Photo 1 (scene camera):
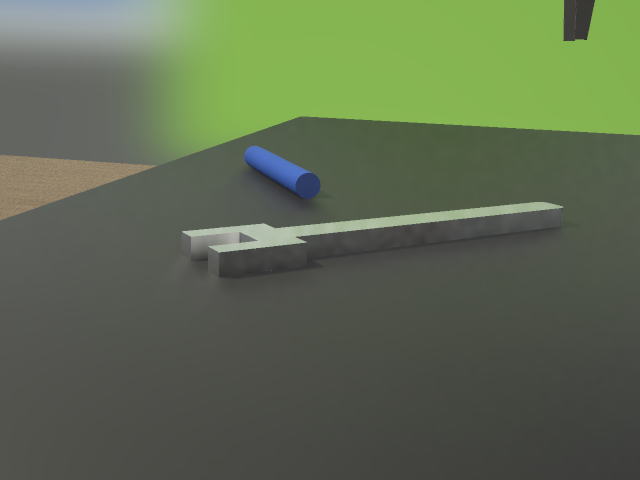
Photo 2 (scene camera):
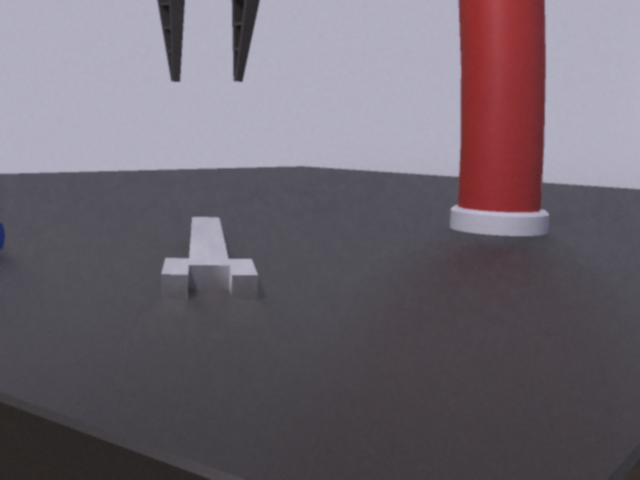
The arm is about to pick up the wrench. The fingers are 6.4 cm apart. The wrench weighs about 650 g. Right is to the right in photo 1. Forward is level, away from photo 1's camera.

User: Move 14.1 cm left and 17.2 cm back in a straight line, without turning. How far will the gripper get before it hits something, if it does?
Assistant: All the way
